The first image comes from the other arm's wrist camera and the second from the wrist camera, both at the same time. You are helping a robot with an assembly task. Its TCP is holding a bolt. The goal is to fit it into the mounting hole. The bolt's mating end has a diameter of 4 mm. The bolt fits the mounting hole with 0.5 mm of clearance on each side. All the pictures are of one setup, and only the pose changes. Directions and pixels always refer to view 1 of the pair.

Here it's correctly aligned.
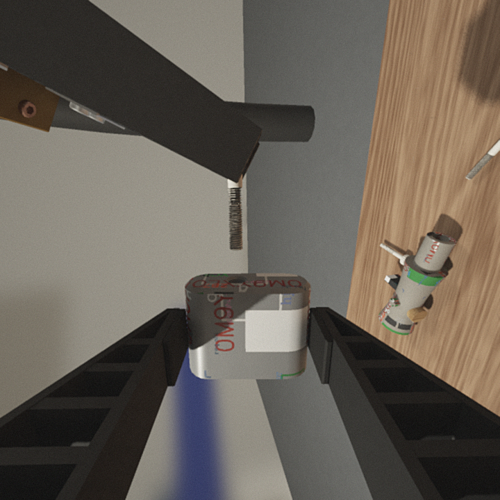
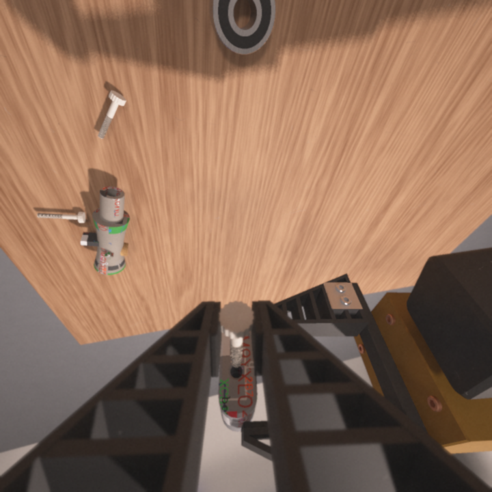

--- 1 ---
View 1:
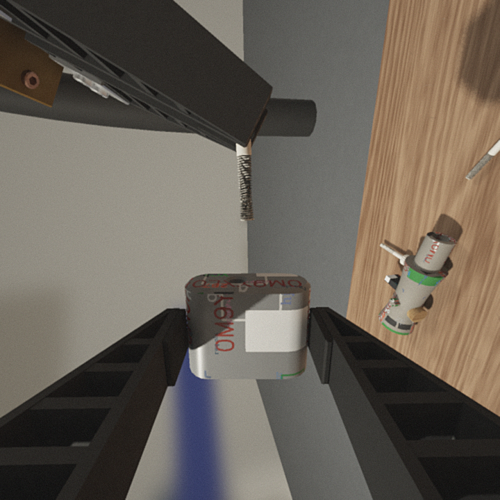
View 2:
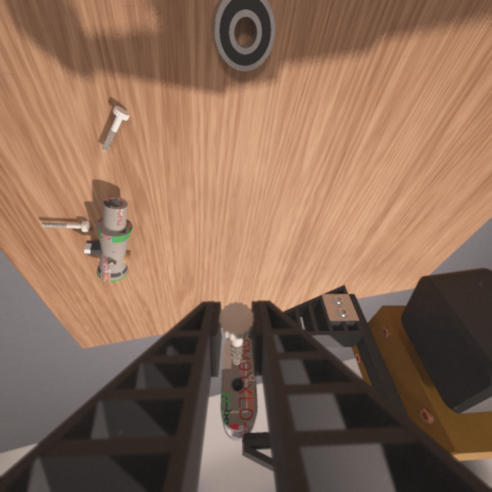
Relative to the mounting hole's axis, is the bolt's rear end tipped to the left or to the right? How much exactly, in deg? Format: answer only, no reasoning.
left, 2 degrees
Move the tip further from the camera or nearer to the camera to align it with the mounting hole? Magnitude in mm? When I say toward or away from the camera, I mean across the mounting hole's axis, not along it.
nearer, 0.2 mm

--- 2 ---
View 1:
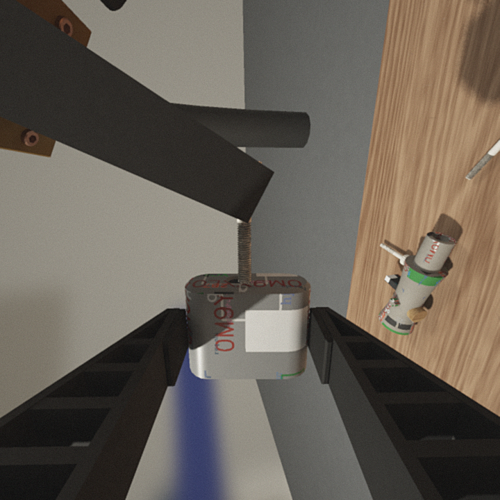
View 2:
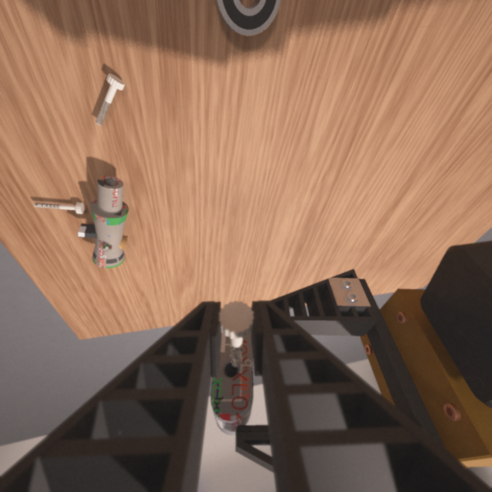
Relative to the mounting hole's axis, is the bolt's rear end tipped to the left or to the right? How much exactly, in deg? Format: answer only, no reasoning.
0 degrees
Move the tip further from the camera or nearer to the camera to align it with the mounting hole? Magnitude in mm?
further, 1.9 mm

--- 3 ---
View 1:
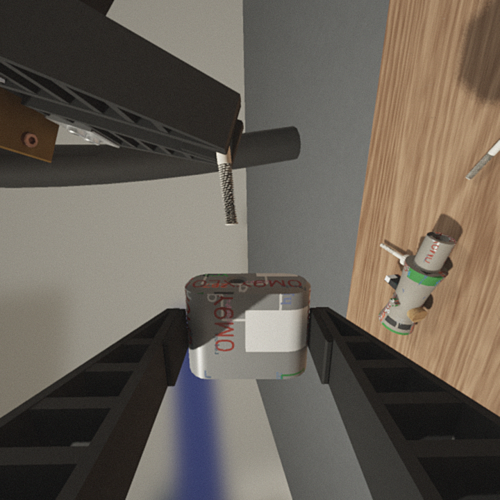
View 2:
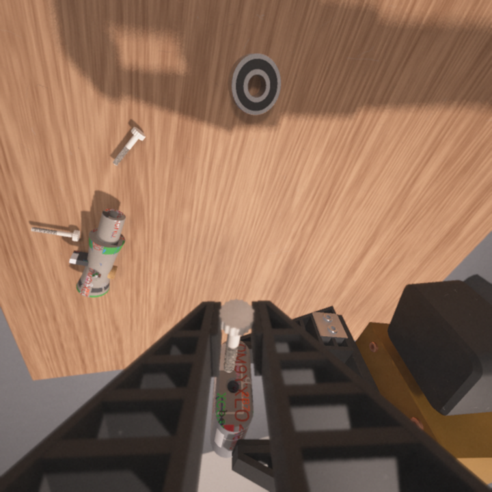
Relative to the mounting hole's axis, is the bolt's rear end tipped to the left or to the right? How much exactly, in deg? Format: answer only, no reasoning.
left, 6 degrees
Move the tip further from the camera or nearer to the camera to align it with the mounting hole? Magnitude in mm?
nearer, 3.7 mm

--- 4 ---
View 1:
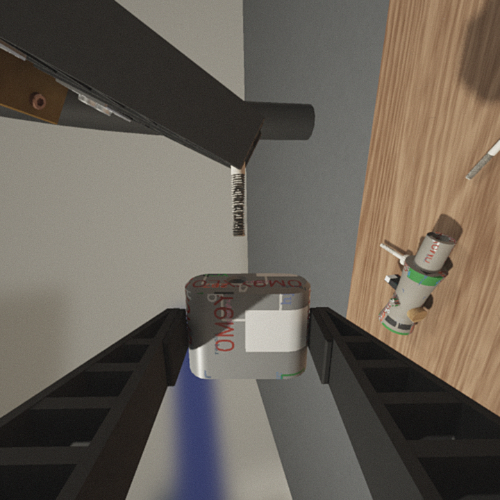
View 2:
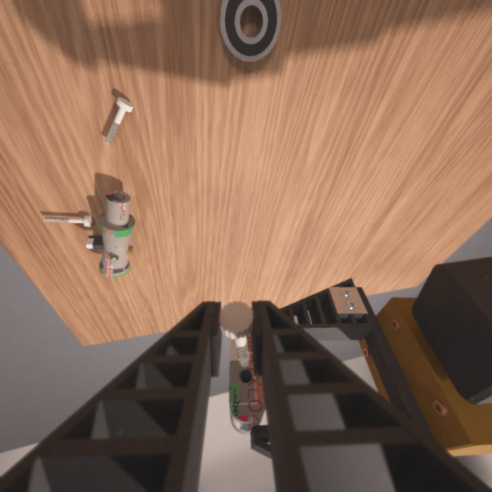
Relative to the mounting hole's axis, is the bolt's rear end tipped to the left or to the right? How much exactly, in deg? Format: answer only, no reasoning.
0 degrees
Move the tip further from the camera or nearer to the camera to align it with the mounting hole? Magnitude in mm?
nearer, 0.9 mm

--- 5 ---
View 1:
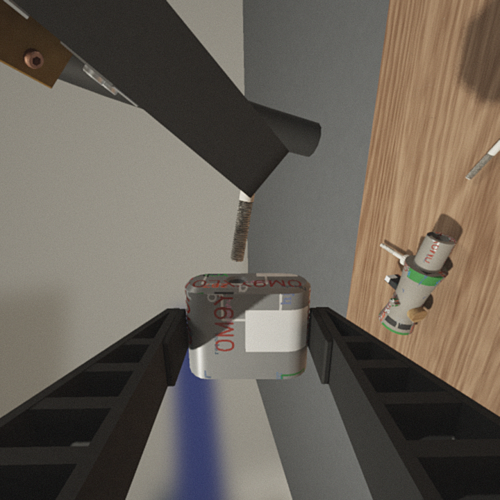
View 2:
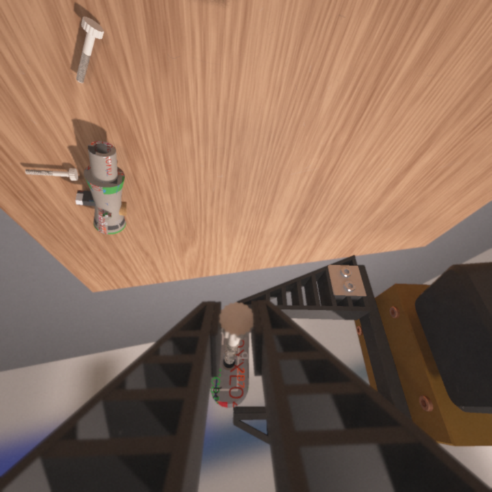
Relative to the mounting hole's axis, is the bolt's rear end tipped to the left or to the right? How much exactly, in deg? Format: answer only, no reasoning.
right, 9 degrees
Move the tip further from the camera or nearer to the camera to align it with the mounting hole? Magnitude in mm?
further, 0.4 mm
